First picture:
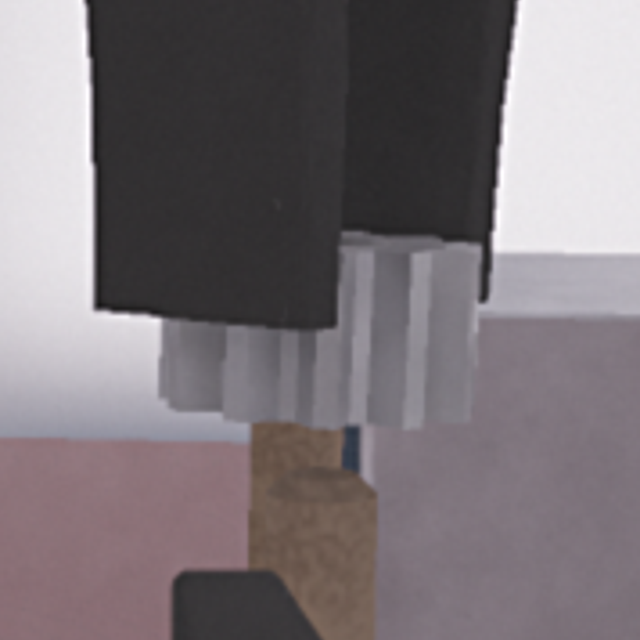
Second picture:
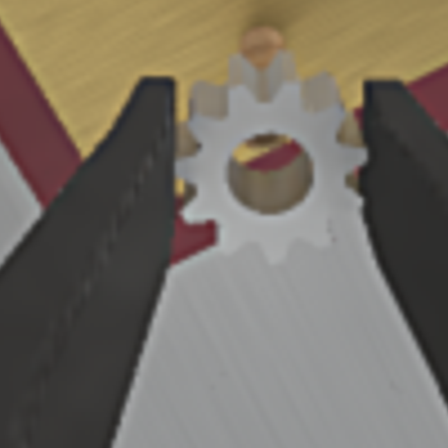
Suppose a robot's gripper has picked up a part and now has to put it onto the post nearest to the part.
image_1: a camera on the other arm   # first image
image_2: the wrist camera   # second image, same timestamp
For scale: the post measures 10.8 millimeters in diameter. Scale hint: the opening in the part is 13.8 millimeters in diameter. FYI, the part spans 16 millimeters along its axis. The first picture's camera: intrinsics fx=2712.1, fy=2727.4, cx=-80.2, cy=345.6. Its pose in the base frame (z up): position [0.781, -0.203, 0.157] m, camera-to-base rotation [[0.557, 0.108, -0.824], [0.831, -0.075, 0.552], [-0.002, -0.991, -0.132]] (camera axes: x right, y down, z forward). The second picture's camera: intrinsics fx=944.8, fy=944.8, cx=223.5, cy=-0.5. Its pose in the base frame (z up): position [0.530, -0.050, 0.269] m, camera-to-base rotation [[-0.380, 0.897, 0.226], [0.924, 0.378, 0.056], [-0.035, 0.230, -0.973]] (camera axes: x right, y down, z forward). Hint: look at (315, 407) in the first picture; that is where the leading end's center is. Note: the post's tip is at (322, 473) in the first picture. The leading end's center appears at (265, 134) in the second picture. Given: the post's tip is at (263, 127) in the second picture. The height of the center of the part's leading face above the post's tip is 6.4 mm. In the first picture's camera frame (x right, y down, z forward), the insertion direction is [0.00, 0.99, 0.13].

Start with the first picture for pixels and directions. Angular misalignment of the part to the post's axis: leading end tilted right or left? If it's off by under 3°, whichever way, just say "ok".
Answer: ok

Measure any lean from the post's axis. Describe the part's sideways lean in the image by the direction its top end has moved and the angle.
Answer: Right, 2°

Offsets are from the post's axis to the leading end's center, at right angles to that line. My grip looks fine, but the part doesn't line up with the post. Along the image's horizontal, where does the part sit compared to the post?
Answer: To the left of it.

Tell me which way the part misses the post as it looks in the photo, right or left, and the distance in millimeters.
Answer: Left, 1 millimeter

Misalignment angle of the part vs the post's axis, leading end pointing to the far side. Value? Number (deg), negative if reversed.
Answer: -1
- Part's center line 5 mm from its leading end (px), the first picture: (317, 355)
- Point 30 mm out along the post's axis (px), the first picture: (327, 164)
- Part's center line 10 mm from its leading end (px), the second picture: (268, 158)
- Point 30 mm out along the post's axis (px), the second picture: (264, 200)
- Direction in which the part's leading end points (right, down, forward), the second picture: [0.00, -0.24, 0.97]
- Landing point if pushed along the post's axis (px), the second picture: (265, 121)
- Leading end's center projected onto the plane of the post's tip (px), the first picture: (314, 471)

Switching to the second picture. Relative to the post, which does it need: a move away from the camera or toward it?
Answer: away

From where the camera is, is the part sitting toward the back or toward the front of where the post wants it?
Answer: front
